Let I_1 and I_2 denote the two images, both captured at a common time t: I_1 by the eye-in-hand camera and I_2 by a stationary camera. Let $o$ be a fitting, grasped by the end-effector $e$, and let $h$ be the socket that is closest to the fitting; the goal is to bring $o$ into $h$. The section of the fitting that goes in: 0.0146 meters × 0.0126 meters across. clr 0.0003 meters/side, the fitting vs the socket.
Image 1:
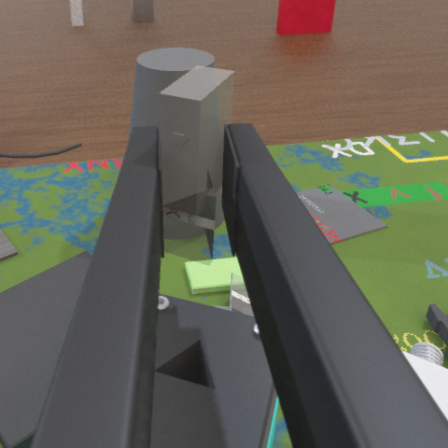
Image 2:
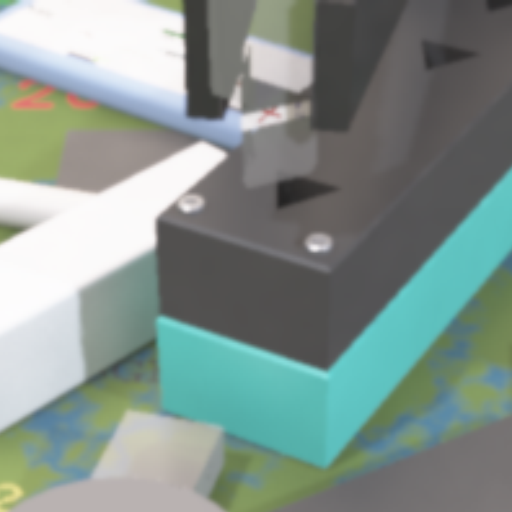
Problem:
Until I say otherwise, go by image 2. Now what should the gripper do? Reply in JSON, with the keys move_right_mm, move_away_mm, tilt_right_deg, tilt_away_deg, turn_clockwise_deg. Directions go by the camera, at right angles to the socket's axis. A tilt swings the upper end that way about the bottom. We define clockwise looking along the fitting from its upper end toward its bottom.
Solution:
{"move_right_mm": 5.4, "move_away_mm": 22.9, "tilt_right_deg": 1, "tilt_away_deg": 0, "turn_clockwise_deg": -7}
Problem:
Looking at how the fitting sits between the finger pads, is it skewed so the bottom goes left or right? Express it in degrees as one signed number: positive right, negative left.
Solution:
1.6
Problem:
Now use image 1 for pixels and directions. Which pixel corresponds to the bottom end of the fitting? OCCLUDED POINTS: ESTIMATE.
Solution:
[192, 251]
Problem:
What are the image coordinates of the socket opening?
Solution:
[189, 365]
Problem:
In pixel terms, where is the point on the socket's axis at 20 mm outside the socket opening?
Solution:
[190, 304]
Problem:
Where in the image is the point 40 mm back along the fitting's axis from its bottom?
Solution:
[197, 113]
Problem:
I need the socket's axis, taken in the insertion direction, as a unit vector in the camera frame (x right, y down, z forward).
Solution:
[0.02, 0.88, 0.48]
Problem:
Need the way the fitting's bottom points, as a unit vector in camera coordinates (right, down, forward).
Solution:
[0.01, 0.87, 0.49]
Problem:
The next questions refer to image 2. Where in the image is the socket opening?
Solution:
[299, 189]
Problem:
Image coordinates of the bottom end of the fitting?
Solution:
[271, 171]
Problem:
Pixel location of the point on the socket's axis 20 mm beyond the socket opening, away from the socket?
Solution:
[300, 97]
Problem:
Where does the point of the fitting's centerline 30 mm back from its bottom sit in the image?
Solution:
[268, 13]
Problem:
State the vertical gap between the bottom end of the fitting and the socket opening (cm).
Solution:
1.70 cm
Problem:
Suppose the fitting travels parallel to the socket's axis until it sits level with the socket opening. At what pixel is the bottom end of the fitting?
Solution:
[271, 251]
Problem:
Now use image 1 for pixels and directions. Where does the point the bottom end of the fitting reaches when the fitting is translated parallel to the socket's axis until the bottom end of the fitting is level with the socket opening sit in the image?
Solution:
[191, 299]
